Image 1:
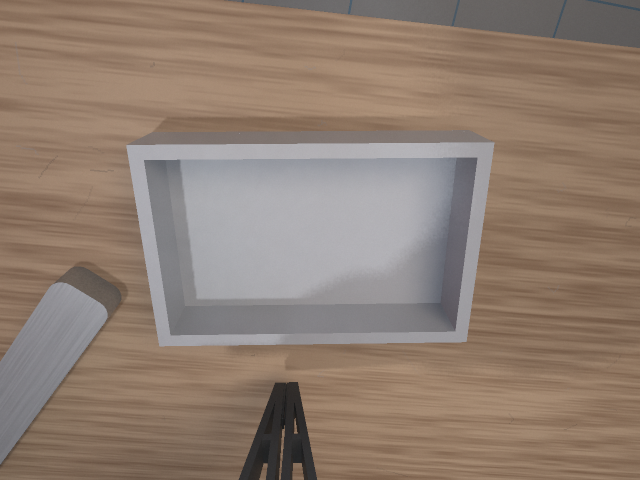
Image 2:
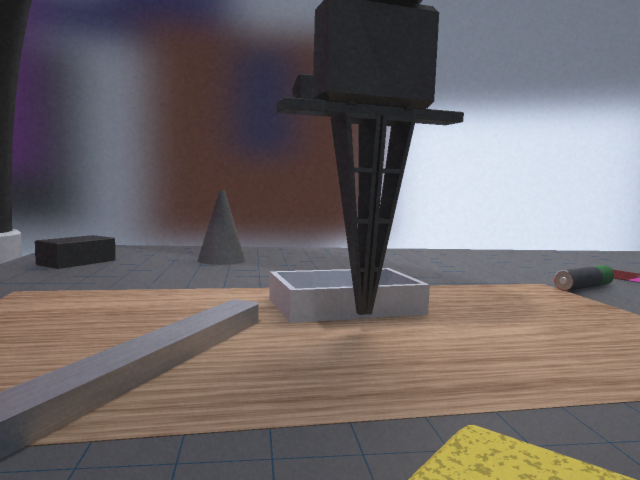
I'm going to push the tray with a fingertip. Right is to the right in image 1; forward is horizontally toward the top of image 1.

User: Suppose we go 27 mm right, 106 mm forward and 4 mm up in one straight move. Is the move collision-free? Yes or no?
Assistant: No
